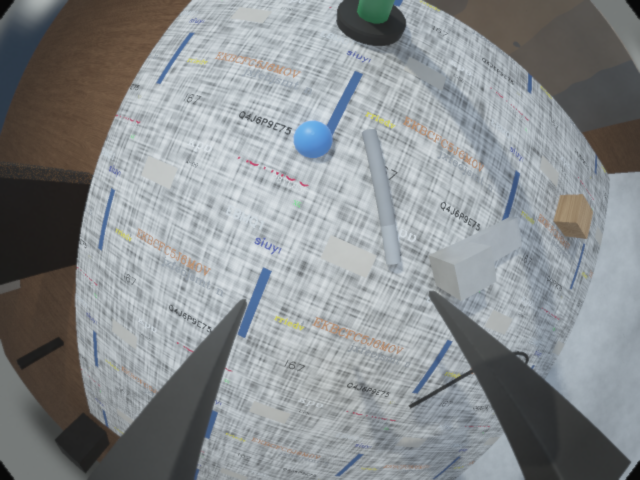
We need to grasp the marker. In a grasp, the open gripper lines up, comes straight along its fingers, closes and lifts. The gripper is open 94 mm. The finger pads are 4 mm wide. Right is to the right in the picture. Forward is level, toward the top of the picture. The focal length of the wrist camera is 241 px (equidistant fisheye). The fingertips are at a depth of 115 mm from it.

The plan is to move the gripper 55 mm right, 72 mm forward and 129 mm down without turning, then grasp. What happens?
It's held firmly, and lifts cleanly.

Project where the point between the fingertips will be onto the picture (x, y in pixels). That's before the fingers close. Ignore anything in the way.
(382, 186)

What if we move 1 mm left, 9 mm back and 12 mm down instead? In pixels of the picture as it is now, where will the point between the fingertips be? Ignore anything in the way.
(336, 307)

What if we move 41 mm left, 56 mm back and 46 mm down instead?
(277, 347)

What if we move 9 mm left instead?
(322, 300)

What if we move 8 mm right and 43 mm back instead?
(351, 370)
